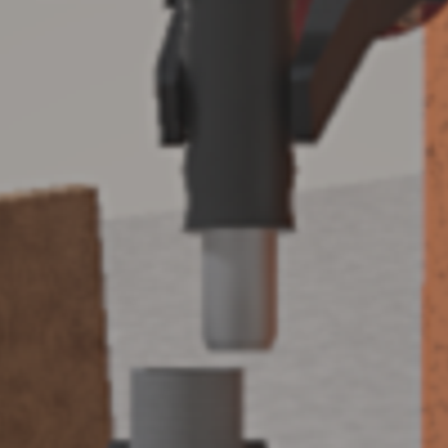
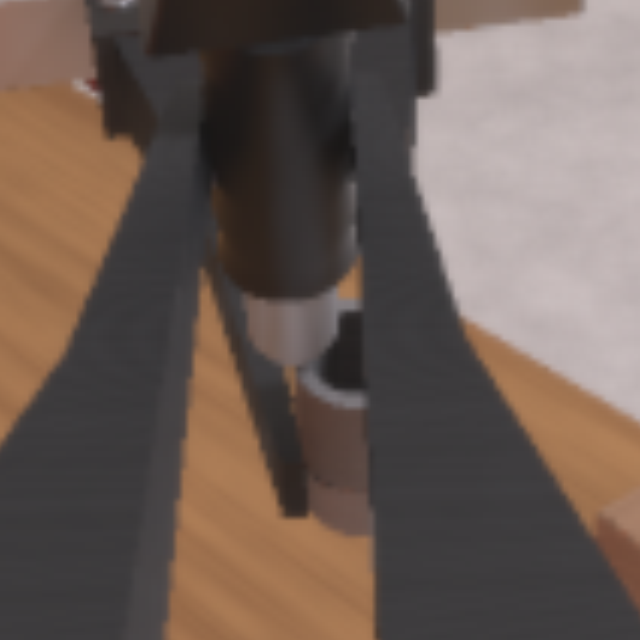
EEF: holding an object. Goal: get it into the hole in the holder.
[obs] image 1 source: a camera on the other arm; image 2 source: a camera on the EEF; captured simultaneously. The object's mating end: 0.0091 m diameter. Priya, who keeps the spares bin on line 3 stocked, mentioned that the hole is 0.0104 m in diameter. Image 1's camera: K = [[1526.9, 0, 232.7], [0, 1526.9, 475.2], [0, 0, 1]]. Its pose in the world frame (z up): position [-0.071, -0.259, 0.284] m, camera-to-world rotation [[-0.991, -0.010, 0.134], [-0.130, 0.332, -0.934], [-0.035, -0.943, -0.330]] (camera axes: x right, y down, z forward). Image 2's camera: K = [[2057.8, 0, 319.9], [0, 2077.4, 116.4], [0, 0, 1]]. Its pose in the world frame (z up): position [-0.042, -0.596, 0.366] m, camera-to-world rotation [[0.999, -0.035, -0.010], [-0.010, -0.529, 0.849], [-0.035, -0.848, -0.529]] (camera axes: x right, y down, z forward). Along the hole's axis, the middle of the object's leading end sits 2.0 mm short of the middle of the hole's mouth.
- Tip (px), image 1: (239, 351)
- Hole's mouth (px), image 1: (187, 368)
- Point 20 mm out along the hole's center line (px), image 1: (186, 198)
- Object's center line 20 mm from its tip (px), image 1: (239, 179)
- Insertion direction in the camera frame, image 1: [0.00, 1.00, 0.08]
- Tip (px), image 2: (293, 335)
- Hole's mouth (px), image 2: (358, 351)
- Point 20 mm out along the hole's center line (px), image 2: (354, 221)
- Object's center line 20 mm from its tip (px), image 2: (285, 204)
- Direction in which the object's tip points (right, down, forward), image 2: [0.03, 0.68, 0.73]
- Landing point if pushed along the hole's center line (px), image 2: (294, 347)
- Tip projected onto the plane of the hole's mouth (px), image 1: (239, 368)
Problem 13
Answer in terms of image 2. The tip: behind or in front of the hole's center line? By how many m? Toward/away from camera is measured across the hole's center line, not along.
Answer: 0.0008 m behind
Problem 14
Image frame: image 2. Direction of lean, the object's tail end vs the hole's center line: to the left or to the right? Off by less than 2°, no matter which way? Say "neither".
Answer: neither
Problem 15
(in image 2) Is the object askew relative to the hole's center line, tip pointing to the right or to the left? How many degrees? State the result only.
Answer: 0°
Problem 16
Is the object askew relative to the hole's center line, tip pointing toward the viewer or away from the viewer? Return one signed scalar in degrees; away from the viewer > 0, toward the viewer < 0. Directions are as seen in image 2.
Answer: 0
